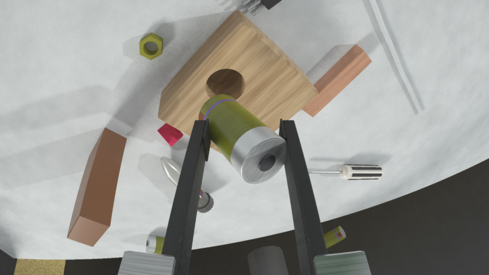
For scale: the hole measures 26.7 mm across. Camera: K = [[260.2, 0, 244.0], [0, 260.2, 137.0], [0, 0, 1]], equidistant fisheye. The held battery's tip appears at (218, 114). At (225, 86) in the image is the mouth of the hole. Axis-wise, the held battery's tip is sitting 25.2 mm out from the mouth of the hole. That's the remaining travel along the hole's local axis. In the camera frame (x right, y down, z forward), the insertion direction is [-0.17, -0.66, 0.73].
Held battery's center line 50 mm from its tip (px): (266, 162)
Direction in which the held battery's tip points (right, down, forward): [-0.51, -0.50, 0.71]
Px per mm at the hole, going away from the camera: 1.3
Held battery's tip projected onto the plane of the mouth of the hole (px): (215, 92)
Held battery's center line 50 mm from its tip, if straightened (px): (229, 180)
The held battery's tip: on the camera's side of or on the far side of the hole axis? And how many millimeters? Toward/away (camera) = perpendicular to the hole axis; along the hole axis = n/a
Far side, 2.8 mm
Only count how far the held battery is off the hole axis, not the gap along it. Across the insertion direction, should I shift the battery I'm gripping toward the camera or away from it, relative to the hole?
I should shift it toward the camera.
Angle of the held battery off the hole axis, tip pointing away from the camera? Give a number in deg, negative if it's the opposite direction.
4
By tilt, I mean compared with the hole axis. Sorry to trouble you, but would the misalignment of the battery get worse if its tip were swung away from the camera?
Yes
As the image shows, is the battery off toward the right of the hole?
No
